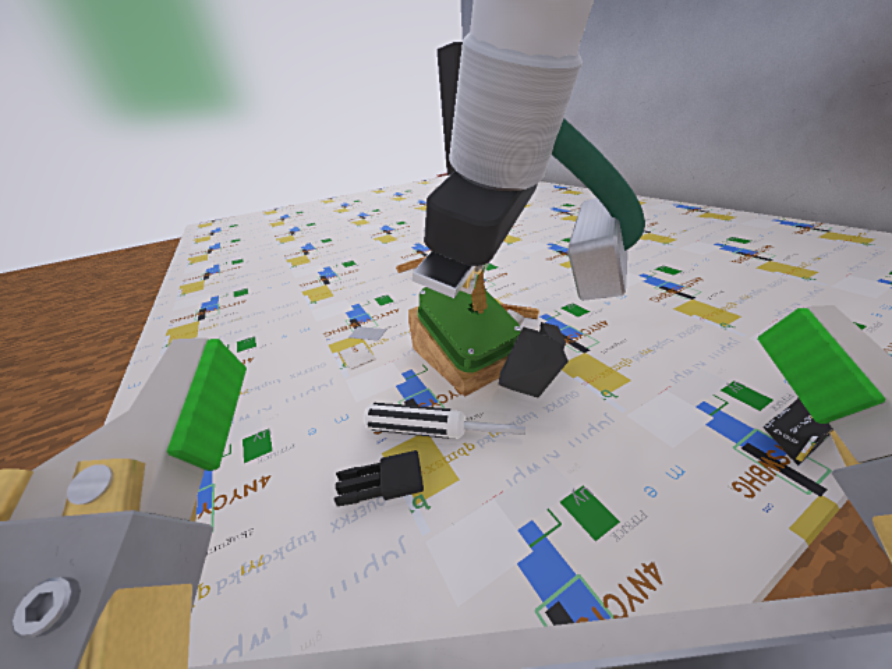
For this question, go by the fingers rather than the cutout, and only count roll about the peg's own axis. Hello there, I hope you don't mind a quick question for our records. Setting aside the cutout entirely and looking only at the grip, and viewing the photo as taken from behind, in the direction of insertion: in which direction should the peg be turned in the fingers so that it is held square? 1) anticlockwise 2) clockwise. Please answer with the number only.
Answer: 2

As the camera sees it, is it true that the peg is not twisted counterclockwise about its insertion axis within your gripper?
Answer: No

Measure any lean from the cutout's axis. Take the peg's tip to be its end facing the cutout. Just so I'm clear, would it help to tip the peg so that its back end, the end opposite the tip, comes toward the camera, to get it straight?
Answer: No

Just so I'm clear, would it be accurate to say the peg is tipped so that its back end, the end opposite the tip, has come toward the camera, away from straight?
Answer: Yes

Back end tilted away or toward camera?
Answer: toward

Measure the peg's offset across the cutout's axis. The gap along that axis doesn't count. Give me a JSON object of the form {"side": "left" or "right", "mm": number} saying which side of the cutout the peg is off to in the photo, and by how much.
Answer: {"side": "right", "mm": 3.2}

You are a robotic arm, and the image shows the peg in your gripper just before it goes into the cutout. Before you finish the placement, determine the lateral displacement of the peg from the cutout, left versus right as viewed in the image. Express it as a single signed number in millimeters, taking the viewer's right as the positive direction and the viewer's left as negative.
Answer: +3.2 mm

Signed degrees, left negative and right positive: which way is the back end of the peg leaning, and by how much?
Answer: -13°

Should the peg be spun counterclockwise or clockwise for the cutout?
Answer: Counterclockwise

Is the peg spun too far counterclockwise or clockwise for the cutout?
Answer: Clockwise
